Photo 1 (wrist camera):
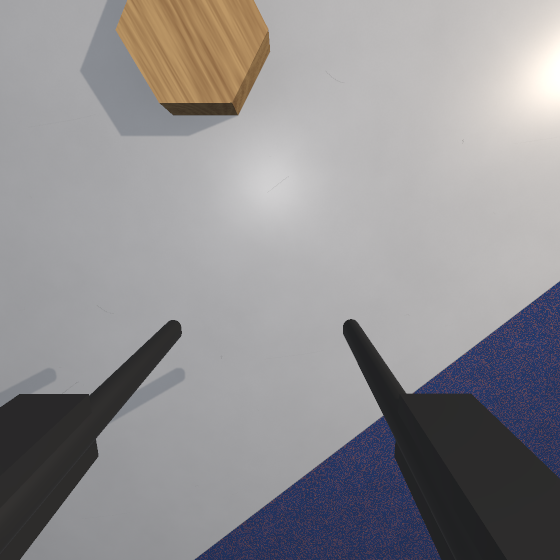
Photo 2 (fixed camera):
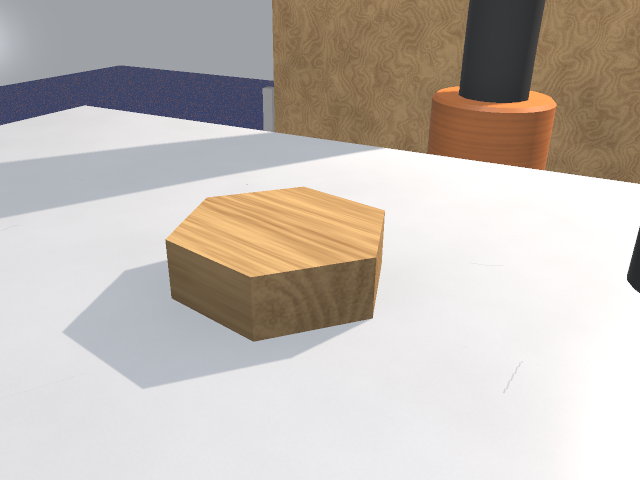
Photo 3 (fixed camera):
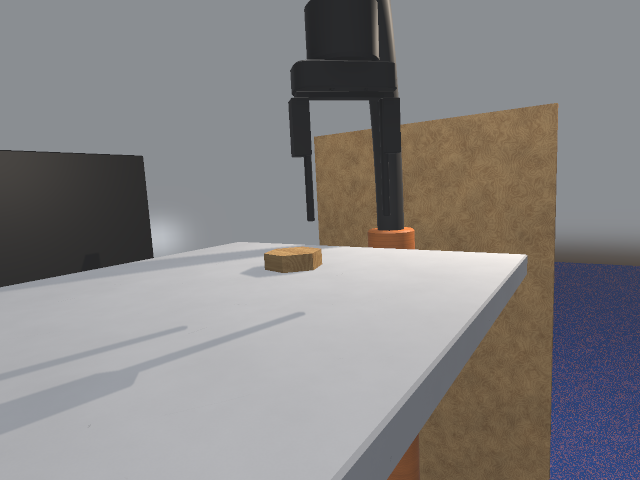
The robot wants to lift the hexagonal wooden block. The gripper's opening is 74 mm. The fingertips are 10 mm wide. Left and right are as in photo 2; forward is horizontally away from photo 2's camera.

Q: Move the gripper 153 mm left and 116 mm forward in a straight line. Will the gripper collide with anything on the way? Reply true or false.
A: false
